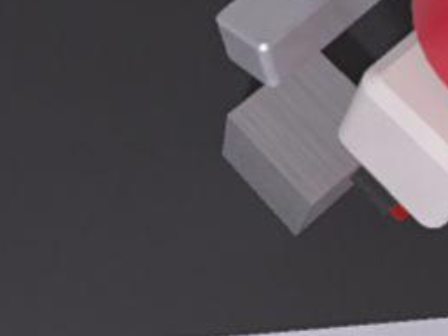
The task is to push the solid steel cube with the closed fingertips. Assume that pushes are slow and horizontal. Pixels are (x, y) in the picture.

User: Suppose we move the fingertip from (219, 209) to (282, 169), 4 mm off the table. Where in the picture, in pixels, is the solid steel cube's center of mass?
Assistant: (304, 142)

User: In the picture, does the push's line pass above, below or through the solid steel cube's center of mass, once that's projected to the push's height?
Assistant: Through it

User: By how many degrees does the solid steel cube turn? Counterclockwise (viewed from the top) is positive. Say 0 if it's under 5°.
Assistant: 0
